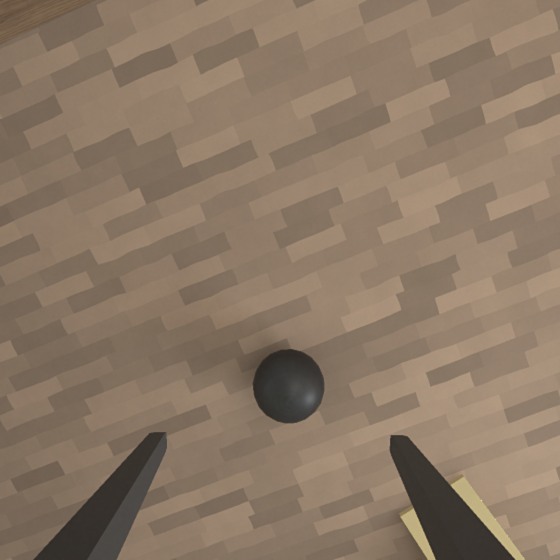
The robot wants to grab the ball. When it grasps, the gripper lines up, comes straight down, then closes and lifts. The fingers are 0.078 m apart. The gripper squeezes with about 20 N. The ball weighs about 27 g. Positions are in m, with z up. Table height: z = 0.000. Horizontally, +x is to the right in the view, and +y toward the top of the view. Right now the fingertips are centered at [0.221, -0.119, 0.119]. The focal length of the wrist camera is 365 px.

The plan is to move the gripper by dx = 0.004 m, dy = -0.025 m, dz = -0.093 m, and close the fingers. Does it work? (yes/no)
yes

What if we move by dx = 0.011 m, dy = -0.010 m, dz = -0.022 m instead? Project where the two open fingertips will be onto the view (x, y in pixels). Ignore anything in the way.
[209, 429] and [398, 431]

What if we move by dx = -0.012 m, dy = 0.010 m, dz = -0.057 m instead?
[177, 354] and [333, 356]
